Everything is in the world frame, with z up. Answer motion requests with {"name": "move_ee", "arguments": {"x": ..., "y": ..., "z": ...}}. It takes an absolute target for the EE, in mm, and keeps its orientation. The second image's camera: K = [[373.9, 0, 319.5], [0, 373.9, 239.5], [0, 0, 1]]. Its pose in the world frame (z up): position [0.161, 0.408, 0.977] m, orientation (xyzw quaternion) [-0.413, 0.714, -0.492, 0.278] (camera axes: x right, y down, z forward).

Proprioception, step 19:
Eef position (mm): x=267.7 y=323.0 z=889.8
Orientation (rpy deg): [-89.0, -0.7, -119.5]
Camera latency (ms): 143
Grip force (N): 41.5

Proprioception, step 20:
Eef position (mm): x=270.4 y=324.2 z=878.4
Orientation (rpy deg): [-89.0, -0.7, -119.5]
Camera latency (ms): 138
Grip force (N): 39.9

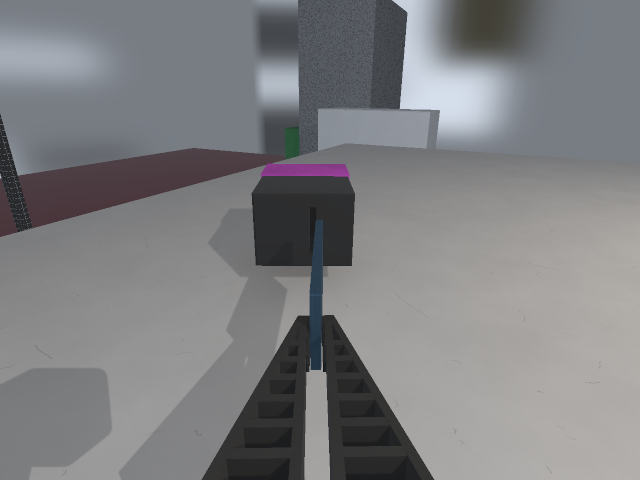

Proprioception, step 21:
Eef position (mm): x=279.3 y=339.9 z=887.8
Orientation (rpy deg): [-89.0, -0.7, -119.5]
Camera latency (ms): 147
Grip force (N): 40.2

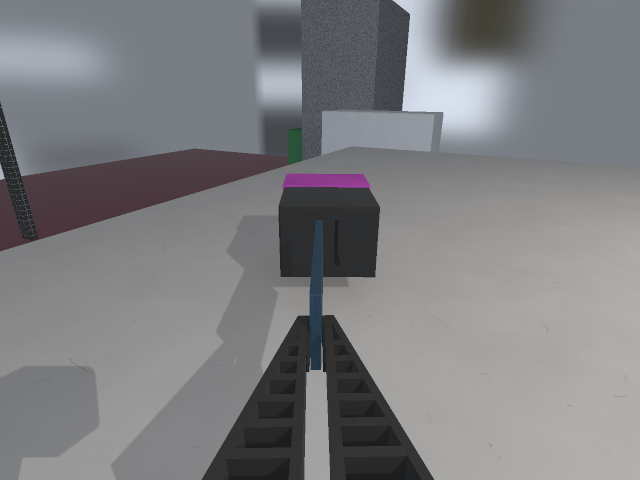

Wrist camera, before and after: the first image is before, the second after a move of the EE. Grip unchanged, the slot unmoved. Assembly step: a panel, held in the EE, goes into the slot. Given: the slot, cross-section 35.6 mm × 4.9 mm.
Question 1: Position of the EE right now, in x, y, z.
x=279.3 y=339.9 z=887.8
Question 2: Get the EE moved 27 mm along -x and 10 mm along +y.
{"name": "move_ee", "arguments": {"x": 252.3, "y": 349.9, "z": 887.8}}
